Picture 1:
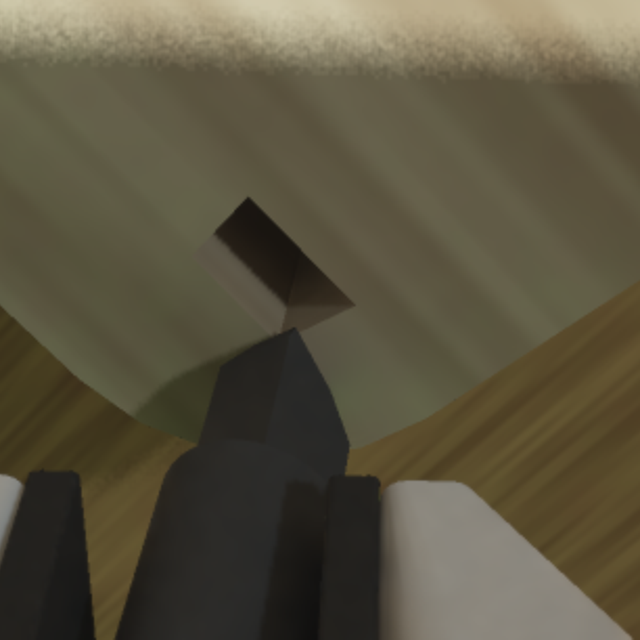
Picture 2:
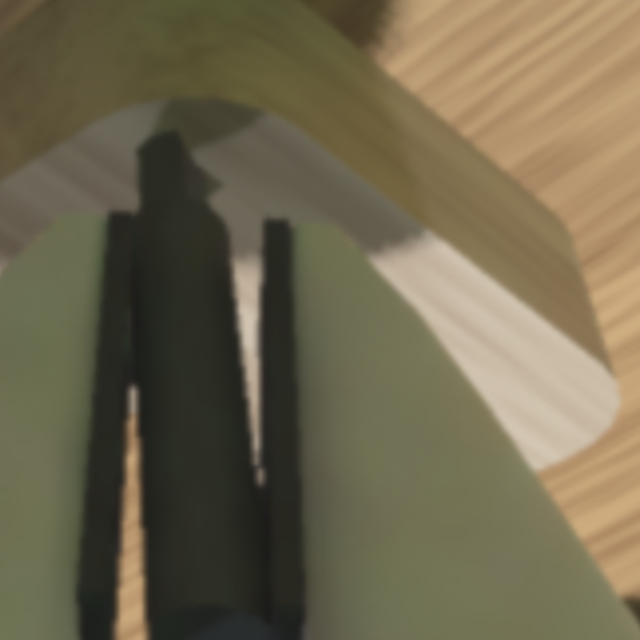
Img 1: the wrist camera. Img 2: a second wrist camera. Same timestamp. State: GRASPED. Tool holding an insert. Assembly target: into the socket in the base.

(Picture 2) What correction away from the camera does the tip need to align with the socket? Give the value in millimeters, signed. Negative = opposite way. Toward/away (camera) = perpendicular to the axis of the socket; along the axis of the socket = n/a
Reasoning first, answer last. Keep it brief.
Picture 2: tip at [171, 146], socket at [183, 179]
Picture 1: tip at [291, 365], socket at [268, 276]
Let g be the gap along the axis, d the offset away from picture 2's camera, and s the offset to the right in picture 2
s ≈ -0.8 mm
In picture 2 it looks -2.6 mm out along the axis: 0.78 g + 0.62 d = -2.6
In picture 1 it looks 3.6 mm out along the axis: 0.56 g - 0.79 d + 0.24 s = 3.6
Solving: g = 0.3 mm, d = -4.6 mm
Answer: 4.6
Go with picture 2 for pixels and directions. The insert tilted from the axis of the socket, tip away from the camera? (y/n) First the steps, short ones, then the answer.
If it were straight, the insert would be seen about 50° from end-on
It's seen about 45° from end-on
Its tail end leans 50 - 45 = 5° toward the camera, so its tip points away from the camera
Answer: yes
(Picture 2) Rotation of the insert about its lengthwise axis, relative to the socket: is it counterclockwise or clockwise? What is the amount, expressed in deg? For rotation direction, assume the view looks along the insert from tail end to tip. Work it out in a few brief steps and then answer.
Across its tip, its midline runs from [159, 151] to [184, 142]
Matched to the socket, that would run from [161, 153] to [181, 139]
So it's rolled about 19° clockwise
Answer: clockwise, 19 degrees
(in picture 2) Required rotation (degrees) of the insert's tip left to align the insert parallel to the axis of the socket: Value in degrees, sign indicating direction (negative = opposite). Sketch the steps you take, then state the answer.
Tip at [171, 146]
30 mm back along its center line: [199, 491]
If it were straight, that would be at [191, 516]
The difference has a component of 9.2 px right
At about 15.66 px/mm, that's 9.2 / 15.66 = 0.6 mm
Its tail end leans asin(0.6 / 30) = 1° that way, so its tip points left
Answer: -1
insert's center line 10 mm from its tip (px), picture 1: [252, 533]
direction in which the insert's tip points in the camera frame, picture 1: [0.10, -0.49, 0.87]
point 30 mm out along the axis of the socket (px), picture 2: [206, 546]
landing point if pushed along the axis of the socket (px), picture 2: [171, 144]
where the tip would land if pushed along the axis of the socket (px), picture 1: [292, 361]
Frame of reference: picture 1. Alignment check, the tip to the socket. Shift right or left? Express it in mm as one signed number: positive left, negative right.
2.0
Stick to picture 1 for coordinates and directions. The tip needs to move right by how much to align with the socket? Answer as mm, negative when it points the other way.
-2.0
